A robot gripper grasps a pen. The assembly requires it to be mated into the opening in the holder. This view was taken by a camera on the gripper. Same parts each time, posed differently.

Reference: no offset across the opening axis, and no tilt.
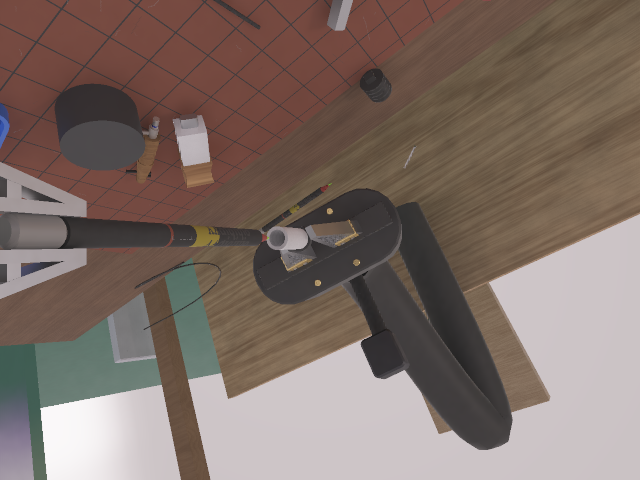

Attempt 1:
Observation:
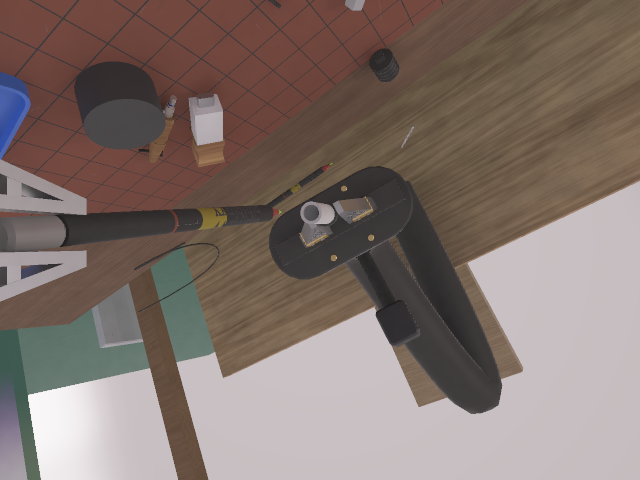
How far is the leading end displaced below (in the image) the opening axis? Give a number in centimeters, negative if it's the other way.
0.1
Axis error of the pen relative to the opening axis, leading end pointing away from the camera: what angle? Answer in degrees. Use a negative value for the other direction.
-7

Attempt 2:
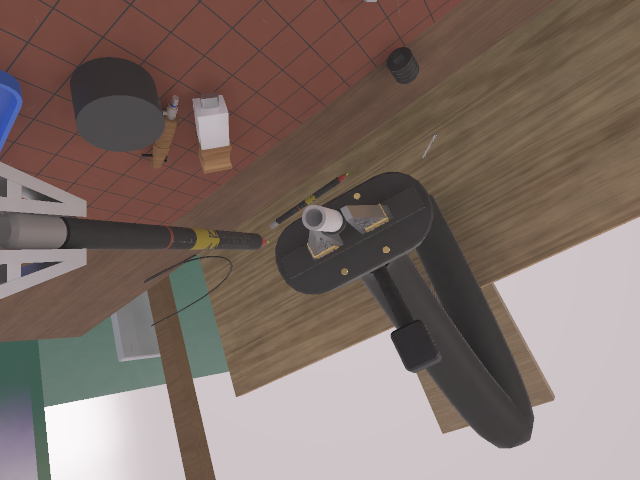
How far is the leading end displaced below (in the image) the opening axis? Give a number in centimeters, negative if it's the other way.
1.4
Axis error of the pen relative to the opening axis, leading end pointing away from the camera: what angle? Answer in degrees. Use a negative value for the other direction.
0

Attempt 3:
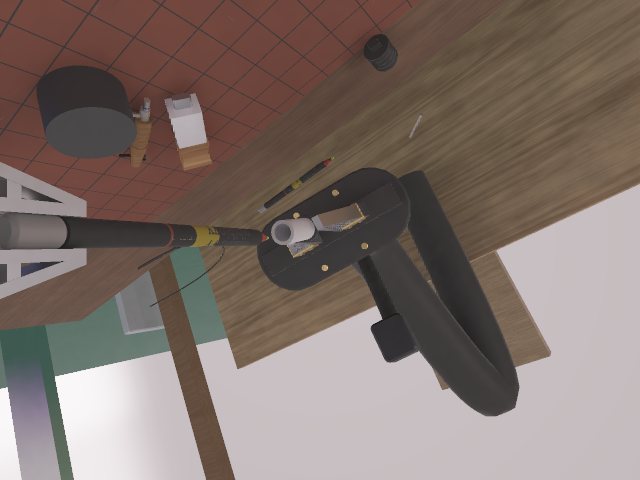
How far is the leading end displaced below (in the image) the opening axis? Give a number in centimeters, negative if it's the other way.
0.1
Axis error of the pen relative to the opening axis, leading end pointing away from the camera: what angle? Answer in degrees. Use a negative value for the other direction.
1

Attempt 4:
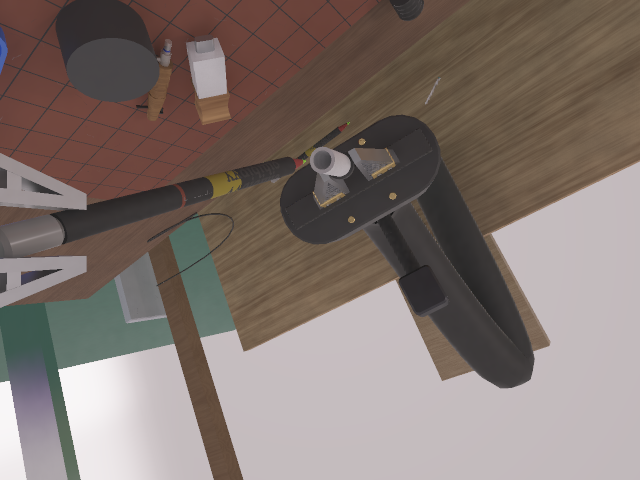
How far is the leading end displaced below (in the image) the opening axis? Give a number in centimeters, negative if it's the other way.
0.2
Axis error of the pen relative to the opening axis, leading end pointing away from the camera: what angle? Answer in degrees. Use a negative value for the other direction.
-8

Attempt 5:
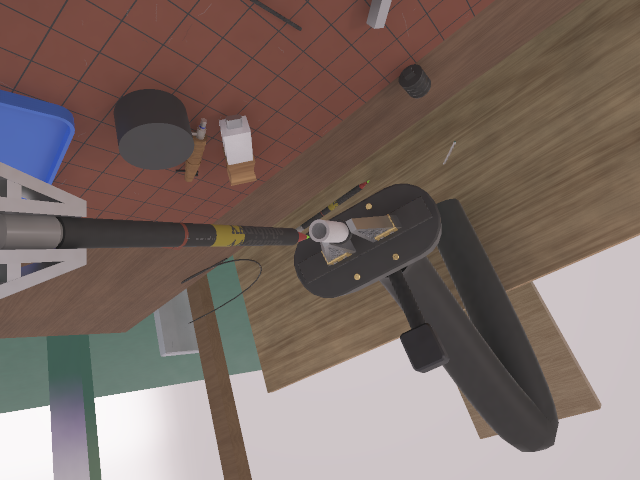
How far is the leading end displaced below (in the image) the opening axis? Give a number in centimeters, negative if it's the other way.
0.3
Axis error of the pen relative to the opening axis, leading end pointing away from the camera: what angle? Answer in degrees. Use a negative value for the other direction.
-7
